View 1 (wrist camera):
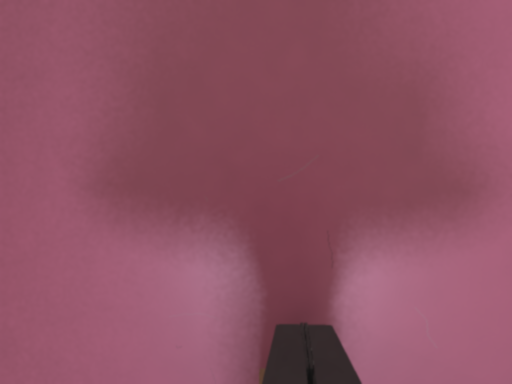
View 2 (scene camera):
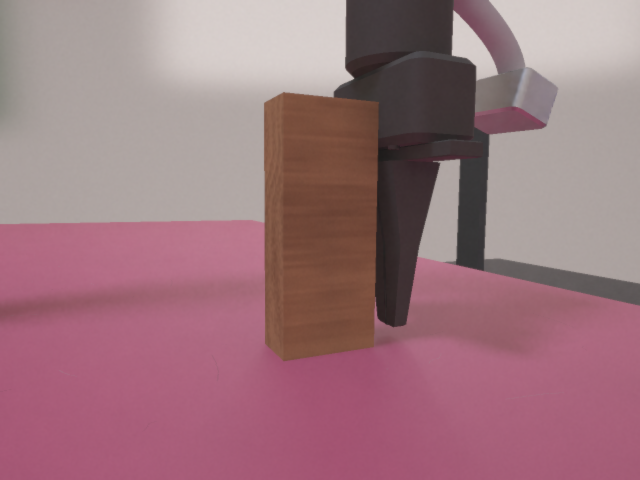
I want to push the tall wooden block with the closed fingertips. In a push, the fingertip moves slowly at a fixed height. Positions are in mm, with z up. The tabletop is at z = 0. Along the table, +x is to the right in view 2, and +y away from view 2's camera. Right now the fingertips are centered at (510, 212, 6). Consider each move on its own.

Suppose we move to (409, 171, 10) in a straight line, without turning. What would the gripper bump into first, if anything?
The tall wooden block

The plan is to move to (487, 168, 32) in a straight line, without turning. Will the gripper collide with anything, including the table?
Yes
